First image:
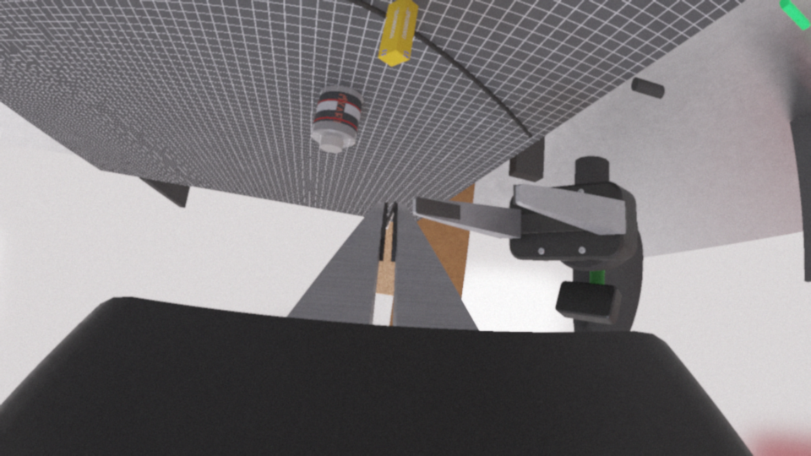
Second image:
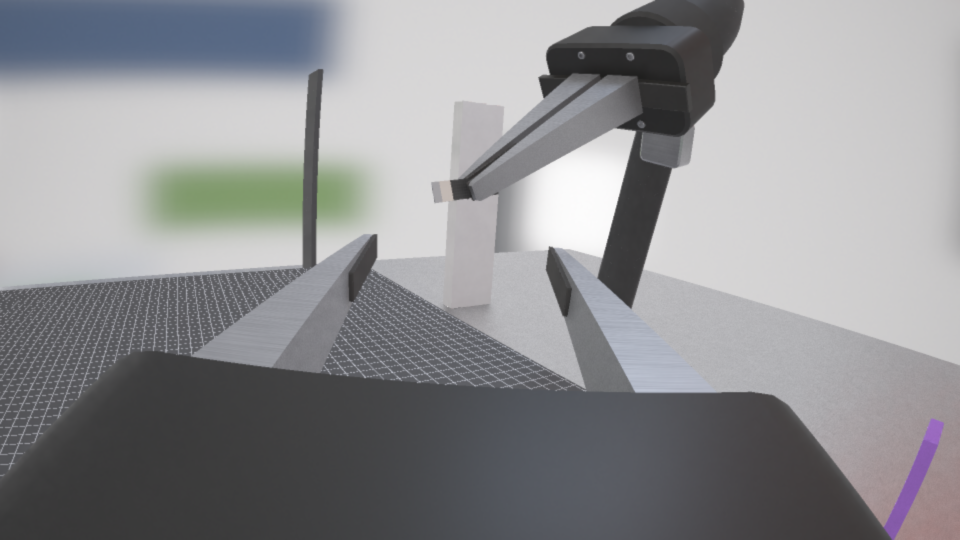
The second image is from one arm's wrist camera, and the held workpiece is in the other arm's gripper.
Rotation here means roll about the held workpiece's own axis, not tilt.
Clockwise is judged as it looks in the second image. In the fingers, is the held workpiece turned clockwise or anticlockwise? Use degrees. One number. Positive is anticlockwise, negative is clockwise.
18
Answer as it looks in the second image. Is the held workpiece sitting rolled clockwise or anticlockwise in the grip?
Anticlockwise
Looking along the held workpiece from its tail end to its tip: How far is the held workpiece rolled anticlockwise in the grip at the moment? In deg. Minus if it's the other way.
-18
